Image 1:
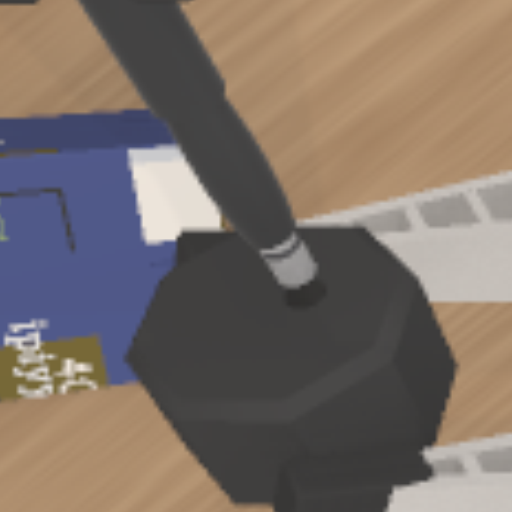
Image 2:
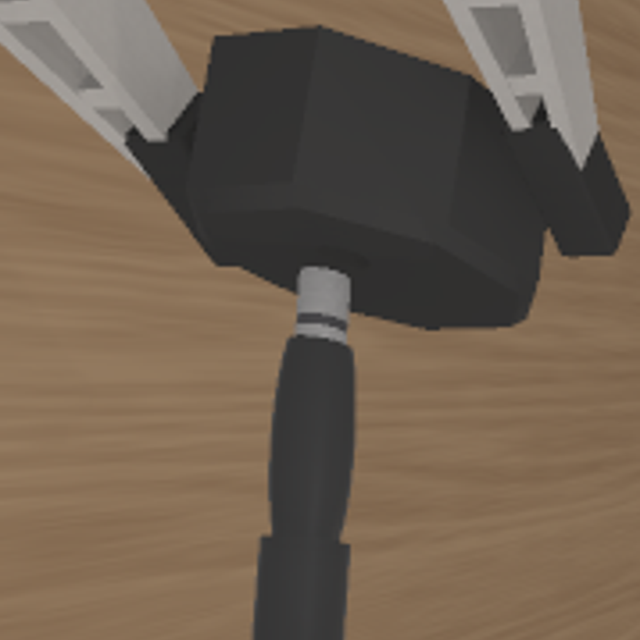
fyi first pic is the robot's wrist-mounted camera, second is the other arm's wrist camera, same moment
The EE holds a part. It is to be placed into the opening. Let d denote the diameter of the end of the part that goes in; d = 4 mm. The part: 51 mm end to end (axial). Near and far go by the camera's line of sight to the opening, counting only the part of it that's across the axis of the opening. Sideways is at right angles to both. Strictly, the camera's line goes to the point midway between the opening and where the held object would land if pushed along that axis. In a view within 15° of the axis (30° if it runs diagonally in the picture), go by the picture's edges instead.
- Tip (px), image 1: (296, 272)
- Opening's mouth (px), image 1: (305, 293)
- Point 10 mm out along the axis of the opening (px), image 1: (268, 225)
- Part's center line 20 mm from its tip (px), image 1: (212, 135)
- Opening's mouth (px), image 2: (343, 257)
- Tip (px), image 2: (325, 275)
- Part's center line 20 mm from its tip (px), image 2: (310, 485)
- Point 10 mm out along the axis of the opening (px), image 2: (326, 358)
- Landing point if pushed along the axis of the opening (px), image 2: (329, 255)
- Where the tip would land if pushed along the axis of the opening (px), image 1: (303, 285)

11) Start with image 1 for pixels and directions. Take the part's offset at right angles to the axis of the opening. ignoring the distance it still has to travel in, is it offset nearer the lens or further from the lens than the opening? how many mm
further from the lens, 1.2 mm

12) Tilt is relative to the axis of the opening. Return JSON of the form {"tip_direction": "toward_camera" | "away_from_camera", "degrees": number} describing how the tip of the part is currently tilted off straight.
{"tip_direction": "away_from_camera", "degrees": 3.1}

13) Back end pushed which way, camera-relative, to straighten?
Away from the camera.

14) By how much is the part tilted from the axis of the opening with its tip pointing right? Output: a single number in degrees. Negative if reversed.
2.8

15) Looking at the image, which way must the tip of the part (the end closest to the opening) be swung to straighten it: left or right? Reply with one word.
left
